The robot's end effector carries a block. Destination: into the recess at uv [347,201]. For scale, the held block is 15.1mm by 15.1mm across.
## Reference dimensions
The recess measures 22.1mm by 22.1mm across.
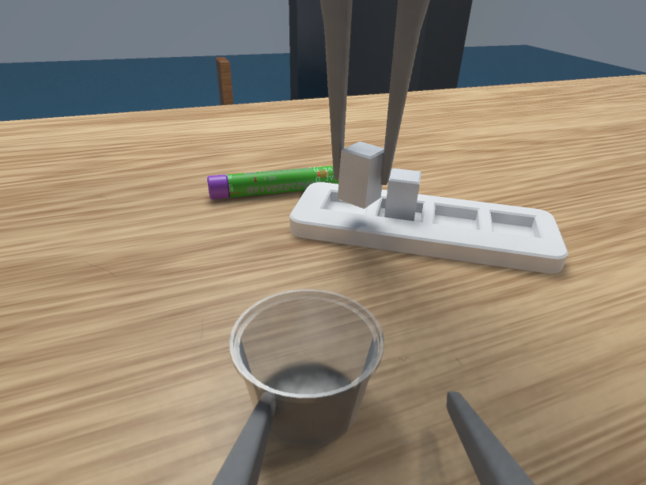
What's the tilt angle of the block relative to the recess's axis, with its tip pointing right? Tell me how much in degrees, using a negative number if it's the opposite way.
-2
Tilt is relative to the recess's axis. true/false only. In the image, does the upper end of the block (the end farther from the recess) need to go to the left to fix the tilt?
true
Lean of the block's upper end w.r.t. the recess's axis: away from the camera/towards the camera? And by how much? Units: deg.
Away, 1°
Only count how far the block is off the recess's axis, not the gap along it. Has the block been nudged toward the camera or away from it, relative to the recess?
Toward it
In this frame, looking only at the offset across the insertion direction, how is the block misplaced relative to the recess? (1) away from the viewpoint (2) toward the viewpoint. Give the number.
2
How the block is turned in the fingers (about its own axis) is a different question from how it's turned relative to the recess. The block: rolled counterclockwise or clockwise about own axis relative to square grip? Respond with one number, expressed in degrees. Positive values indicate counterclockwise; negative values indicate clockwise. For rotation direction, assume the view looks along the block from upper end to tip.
-22
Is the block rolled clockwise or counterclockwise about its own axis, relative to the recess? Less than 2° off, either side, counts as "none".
Clockwise
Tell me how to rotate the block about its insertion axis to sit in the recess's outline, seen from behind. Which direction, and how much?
Counterclockwise, 22 degrees
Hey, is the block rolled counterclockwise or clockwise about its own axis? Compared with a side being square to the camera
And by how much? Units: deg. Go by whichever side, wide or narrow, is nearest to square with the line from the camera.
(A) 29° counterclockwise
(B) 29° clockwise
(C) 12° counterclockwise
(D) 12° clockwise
B
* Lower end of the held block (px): [359, 199]
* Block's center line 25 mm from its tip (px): [364, 148]
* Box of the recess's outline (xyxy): [321, 190, 370, 213]
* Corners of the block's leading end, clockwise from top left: [339, 200], [354, 191], [378, 199], [363, 209]
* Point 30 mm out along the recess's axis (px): [350, 145]
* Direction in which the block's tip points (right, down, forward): [-0.07, 0.83, 0.56]
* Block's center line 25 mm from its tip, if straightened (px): [362, 148]
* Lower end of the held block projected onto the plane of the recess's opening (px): [357, 220]
